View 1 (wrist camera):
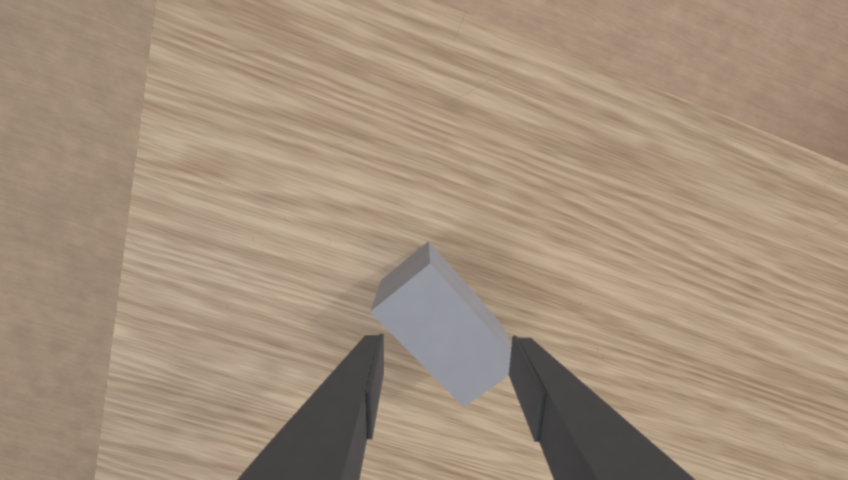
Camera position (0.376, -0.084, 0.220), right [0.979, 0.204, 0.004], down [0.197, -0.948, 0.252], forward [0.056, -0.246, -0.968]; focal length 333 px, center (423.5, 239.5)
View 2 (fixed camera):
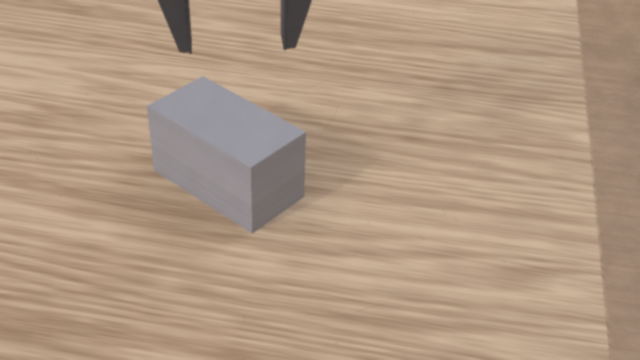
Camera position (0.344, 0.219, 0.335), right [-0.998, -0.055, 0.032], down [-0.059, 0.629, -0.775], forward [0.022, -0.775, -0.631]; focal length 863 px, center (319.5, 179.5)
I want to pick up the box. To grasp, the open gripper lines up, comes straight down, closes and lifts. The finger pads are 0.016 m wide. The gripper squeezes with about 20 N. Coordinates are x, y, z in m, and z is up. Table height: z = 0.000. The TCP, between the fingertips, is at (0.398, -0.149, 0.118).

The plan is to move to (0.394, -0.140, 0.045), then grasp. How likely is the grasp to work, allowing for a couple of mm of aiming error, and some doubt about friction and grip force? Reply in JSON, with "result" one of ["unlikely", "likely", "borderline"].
{"result": "unlikely"}

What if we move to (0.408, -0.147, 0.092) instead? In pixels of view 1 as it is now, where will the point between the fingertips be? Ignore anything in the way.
(467, 319)

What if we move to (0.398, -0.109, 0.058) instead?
(456, 213)
